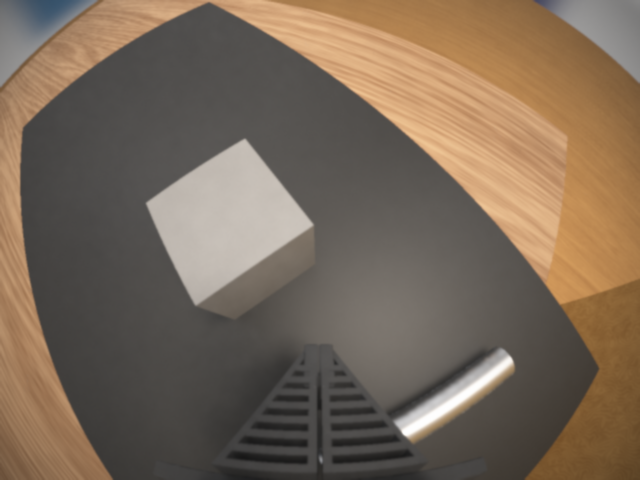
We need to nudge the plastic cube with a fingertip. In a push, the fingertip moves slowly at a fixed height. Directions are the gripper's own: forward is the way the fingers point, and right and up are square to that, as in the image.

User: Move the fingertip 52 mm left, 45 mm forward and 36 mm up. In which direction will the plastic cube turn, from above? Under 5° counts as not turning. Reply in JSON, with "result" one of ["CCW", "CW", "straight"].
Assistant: {"result": "CW"}
